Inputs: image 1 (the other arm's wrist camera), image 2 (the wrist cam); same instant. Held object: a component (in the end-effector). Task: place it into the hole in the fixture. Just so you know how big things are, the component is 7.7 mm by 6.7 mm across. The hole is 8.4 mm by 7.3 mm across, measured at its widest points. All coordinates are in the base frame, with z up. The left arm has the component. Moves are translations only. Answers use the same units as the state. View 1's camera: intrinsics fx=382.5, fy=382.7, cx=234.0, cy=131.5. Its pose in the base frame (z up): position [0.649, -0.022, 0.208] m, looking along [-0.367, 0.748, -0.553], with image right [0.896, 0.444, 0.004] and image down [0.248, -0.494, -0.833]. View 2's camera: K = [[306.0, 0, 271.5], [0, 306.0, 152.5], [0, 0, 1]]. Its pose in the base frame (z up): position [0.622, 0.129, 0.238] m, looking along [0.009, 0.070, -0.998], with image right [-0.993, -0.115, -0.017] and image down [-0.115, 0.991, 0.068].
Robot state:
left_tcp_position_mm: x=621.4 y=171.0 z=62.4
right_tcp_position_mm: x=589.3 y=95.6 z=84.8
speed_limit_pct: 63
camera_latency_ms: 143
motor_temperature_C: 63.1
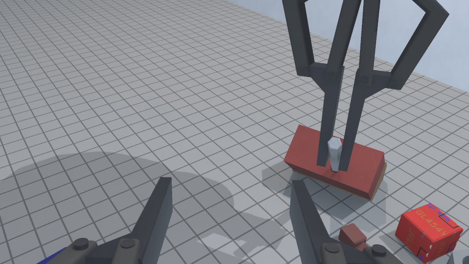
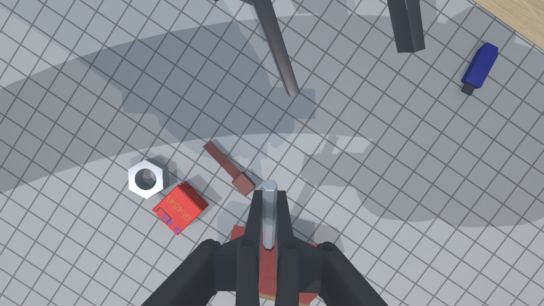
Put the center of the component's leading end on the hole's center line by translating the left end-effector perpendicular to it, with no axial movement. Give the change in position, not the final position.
x=-0.7 y=-0.1 z=-0.1
